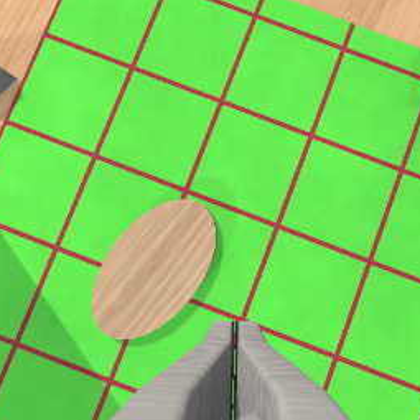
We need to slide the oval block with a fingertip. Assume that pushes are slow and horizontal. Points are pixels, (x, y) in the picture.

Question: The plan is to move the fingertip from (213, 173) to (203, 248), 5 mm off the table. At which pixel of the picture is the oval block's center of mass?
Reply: (156, 267)

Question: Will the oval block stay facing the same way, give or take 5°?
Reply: No.
